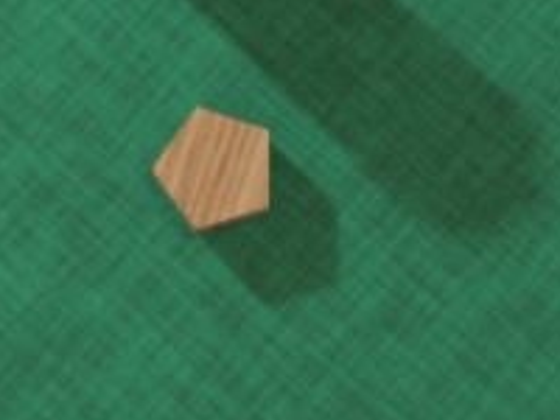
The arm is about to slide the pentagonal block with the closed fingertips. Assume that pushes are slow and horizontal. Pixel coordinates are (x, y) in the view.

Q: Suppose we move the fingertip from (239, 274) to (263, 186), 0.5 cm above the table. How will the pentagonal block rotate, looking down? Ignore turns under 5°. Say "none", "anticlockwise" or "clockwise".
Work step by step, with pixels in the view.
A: In the view, it goes mostly up.
The center of mass is at (216, 170).
The push's line passes right of the center of mass.
Pushing up, right of the center of mass, turns it counterclockwise.
Answer: anticlockwise
